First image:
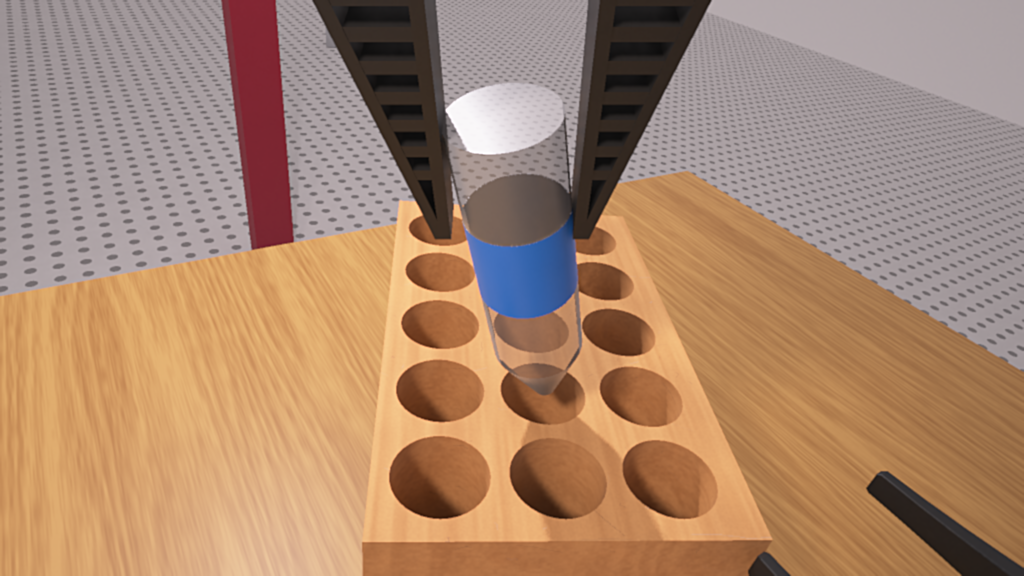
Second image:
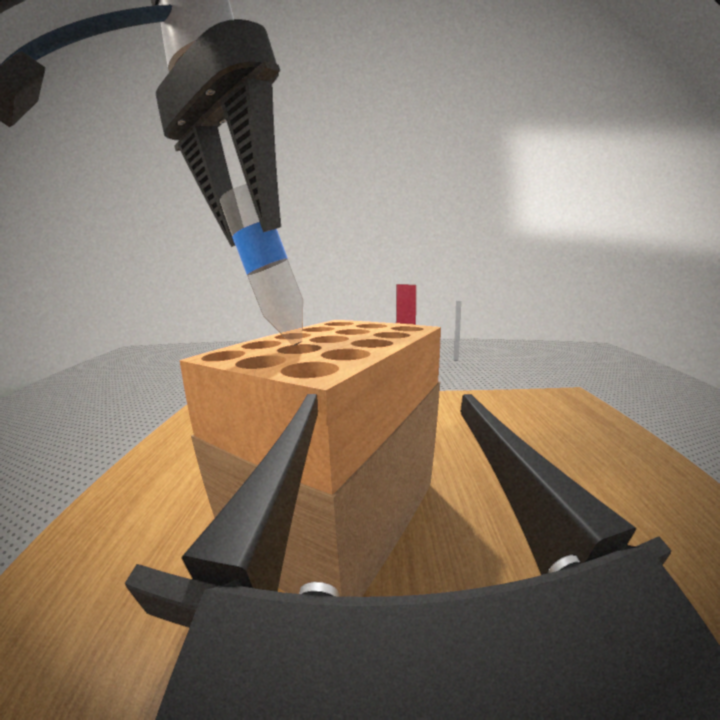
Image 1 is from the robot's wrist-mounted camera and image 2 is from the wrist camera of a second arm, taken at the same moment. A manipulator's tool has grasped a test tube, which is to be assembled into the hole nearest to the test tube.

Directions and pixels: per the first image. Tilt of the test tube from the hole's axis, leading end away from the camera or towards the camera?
Away

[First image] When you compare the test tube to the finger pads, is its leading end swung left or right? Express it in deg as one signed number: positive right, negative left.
7

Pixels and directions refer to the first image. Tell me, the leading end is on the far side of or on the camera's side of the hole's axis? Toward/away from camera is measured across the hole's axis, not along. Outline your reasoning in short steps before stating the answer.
The first image: leading end at (544, 386), hole at (543, 392)
The second image: leading end at (297, 343), hole at (299, 348)
Let g be the gap along the axis, d the offset away from the first image's camera, and s the offset to the right in the first image
s ≈ 0.1 mm
In the first image it looks 1.8 mm out along the axis: 0.73 g + 0.69 d = 1.8
In the second image it looks -0.8 mm across the axis (right is positive): 0.83 d + 0.56 s = -0.8
Solving: g = 3.4 mm, d = -1.0 mm
Final answer: Camera's side

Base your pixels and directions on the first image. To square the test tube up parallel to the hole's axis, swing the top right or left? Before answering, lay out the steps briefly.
Leading end at (544, 386)
50 mm back along its center line: (528, 281)
If it were straight, that would be at (573, 258)
The difference has a component of 37.8 px left
At about 3.65 px/mm, that's 37.8 / 3.65 = 10.4 mm
Its top leans asin(10.4 / 50) = 12° that way, so its leading end points right
Final answer: Right
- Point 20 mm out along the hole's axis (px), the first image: (553, 346)
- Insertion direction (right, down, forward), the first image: [-0.13, 0.81, 0.57]
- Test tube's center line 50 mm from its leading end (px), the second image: (267, 267)
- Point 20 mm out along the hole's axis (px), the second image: (297, 316)
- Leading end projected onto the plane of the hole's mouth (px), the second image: (297, 349)
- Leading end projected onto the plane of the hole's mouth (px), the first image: (543, 394)

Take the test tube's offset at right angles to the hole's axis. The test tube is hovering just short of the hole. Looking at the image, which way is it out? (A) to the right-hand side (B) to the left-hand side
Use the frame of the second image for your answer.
B

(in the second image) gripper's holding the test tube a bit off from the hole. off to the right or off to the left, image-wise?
to the left
